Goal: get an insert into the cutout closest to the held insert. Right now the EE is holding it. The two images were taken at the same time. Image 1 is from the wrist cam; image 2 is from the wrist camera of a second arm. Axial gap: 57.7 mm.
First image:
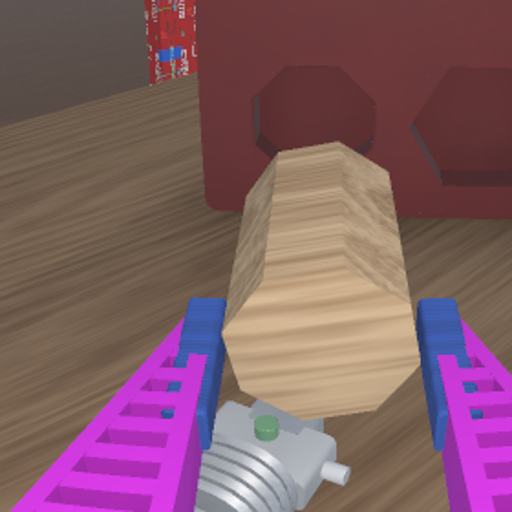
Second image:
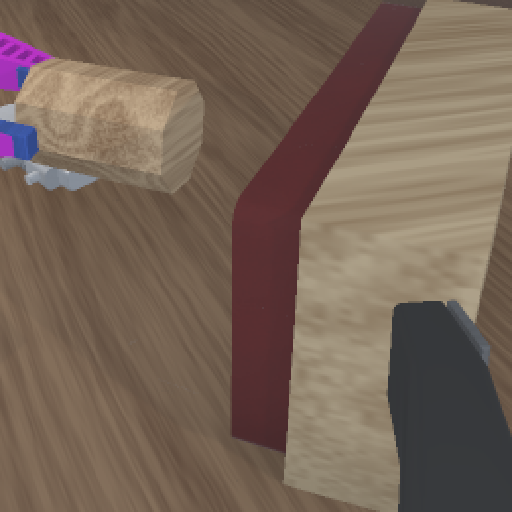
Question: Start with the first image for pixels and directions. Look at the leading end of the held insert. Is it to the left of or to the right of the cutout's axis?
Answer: Right

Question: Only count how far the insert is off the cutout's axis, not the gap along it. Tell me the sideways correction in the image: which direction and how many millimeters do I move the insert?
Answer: Left, 7 mm

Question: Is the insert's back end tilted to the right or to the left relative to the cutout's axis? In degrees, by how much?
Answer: 4 deg right

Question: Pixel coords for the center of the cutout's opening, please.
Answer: (313, 124)

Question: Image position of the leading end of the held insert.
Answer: (322, 210)

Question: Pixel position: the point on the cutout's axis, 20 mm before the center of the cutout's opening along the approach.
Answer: (307, 150)

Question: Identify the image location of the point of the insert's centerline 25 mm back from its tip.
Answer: (322, 261)

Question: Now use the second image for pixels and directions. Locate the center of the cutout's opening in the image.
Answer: (348, 160)

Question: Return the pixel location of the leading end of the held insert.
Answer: (183, 137)

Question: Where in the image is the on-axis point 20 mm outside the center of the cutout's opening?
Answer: (292, 148)

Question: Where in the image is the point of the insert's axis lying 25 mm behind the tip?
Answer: (120, 125)

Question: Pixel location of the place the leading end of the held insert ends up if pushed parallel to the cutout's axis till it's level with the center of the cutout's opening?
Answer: (342, 170)

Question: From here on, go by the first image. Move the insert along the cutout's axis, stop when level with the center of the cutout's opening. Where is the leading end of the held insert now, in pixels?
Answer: (334, 125)
